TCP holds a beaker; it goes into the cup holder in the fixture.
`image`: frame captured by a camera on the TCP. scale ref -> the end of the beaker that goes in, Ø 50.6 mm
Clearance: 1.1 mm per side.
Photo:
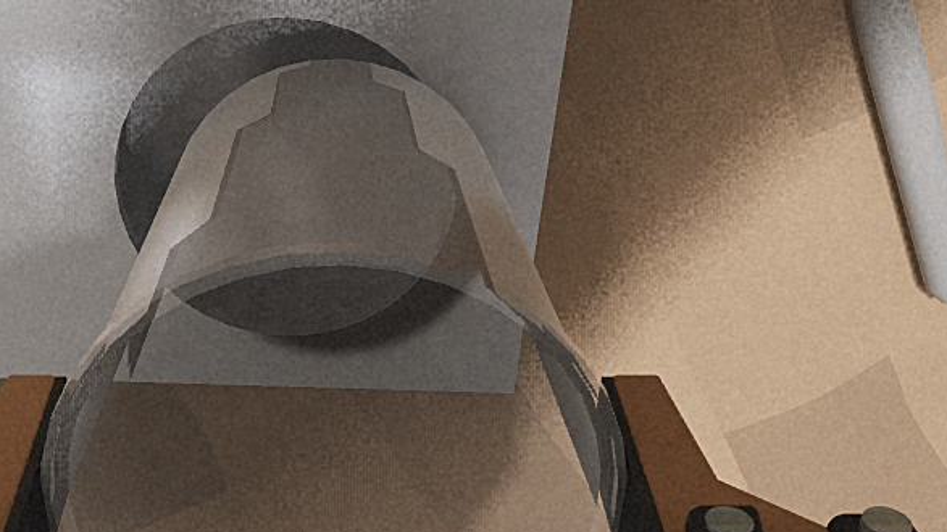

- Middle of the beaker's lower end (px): [334, 218]
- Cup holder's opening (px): [286, 189]
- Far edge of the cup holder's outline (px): [282, 335]
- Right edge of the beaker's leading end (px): [494, 225]
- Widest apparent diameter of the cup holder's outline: 342 px
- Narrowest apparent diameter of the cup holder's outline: 316 px
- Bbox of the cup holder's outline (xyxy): [115, 18, 457, 335]
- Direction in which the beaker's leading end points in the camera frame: [0.00, -0.59, 0.81]
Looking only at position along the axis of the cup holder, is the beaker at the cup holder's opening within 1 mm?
Yes
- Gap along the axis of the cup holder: 0.1 mm
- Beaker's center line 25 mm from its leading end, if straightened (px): [334, 298]
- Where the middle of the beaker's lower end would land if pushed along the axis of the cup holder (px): [334, 218]
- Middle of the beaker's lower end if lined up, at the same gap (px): [286, 190]
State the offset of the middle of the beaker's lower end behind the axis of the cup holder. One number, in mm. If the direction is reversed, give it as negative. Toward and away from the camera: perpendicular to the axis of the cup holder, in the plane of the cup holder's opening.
4.5
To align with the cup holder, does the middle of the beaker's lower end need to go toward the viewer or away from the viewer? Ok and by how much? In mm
4.5 mm toward
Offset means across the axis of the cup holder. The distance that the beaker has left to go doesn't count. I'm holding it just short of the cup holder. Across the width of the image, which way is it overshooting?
To the right.
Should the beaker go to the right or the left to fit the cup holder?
It should go to the left.
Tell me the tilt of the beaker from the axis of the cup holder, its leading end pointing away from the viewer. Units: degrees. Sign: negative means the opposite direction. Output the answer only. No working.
0
